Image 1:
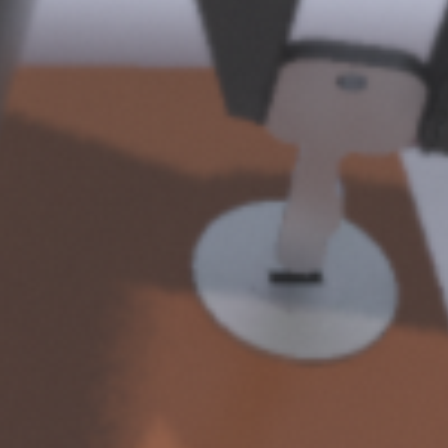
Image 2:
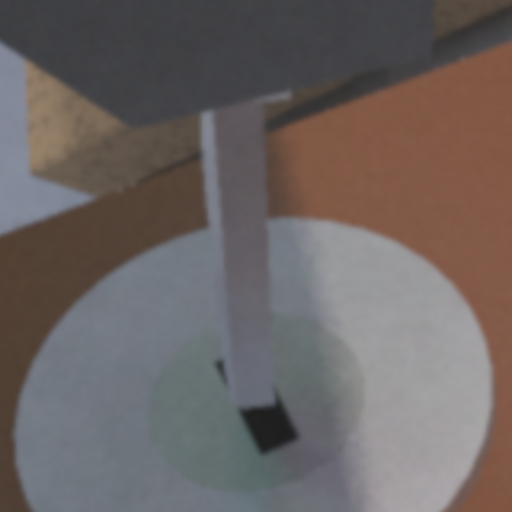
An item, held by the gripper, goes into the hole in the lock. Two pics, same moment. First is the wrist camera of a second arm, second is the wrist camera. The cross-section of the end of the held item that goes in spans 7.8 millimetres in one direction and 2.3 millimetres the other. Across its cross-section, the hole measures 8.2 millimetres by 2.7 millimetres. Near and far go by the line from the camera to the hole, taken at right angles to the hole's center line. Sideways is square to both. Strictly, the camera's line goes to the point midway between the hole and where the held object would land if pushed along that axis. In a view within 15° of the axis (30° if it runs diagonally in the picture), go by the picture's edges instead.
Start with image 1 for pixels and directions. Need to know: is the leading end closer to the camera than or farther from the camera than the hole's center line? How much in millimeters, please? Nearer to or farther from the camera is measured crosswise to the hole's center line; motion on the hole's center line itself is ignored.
0.1 mm farther

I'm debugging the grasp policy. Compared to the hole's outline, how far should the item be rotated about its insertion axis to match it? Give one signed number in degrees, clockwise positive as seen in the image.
-12.3°

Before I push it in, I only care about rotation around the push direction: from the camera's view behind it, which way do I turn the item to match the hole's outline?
Counterclockwise

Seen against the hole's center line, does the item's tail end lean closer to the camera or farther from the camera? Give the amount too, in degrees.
12.8° closer

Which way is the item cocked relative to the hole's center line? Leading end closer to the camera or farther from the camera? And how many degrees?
12.8° farther

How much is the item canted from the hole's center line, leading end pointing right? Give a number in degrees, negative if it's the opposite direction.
0.9

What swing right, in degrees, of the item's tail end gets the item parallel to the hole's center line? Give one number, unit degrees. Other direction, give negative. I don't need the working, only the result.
0.9
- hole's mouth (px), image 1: (296, 278)
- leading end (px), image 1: (299, 266)
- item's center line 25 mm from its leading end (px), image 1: (324, 174)
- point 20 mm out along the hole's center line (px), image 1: (325, 183)
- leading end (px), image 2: (246, 380)
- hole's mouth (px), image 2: (257, 400)
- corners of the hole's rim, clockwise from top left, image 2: (214, 363), (254, 346), (301, 439), (260, 456)
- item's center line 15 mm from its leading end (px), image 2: (237, 234)
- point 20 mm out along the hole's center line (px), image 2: (161, 200)
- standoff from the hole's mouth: 2.4 mm
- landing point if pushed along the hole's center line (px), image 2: (256, 401)
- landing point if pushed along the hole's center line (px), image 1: (296, 277)
